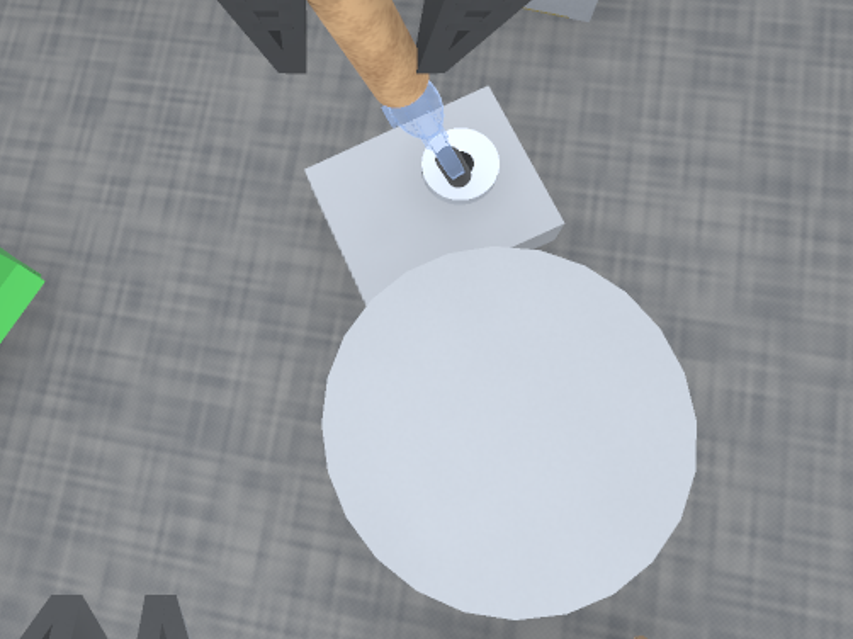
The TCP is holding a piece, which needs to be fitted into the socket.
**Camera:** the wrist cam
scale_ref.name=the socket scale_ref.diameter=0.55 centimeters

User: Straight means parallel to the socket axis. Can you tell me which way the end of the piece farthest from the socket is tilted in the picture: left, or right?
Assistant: Left
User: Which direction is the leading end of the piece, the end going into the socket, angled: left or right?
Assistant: right
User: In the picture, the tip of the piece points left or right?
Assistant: right
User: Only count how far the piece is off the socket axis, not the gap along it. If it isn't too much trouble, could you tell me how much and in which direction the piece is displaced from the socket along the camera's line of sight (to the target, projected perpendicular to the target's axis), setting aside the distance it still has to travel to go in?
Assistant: 3.1 mm toward the camera
